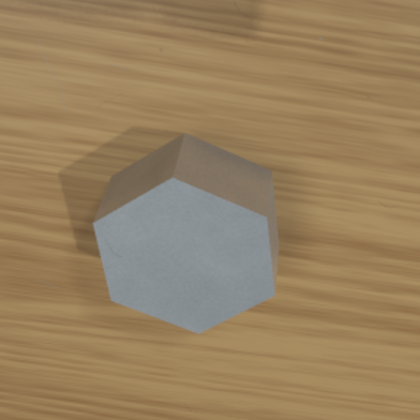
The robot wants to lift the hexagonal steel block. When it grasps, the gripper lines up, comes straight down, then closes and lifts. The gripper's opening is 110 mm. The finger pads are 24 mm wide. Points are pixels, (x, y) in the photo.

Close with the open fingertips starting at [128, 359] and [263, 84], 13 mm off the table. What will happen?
It's held firmly, and lifts cleanly.
